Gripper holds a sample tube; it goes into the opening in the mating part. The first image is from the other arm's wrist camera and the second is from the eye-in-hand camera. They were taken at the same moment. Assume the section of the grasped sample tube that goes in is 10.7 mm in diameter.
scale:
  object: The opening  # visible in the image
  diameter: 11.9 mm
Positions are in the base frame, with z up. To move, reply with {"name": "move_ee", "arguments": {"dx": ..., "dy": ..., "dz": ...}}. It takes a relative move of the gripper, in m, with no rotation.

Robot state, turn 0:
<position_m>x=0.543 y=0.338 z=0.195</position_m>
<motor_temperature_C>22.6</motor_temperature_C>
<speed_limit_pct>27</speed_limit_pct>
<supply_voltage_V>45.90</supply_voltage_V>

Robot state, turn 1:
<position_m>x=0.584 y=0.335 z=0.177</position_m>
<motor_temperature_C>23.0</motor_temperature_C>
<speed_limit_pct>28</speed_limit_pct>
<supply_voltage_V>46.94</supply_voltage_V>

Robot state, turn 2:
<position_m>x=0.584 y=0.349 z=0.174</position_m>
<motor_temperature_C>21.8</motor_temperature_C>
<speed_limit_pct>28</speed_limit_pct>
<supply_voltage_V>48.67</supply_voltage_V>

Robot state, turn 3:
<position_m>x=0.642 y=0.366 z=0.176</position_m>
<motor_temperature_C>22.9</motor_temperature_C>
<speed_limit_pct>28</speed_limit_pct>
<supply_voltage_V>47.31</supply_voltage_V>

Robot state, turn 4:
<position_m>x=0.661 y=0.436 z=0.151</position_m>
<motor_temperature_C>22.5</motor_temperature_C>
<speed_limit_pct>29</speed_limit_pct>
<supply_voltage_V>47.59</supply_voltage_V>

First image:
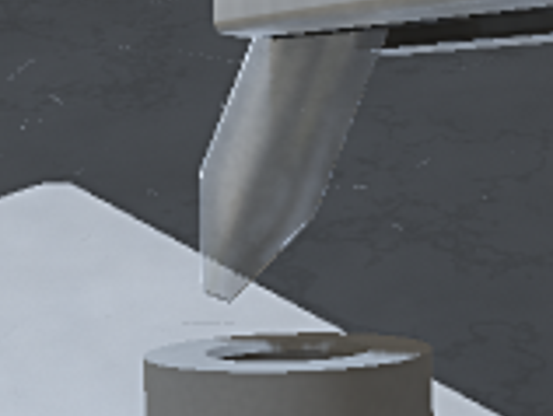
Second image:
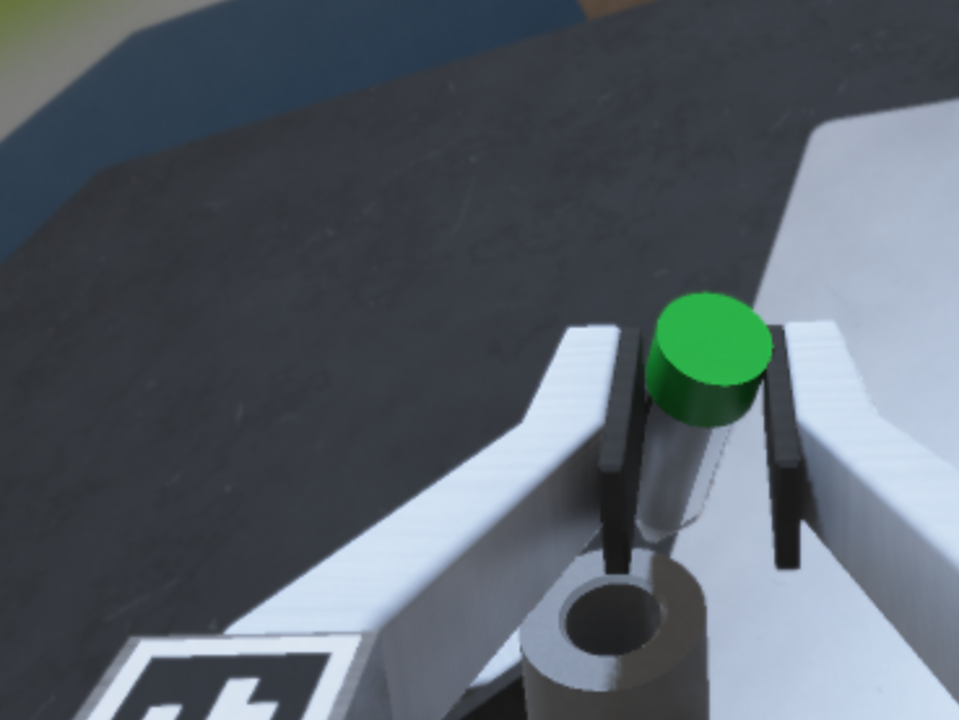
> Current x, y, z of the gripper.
x=0.661 y=0.436 z=0.151
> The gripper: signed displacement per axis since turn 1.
x=0.077 y=0.101 z=-0.026
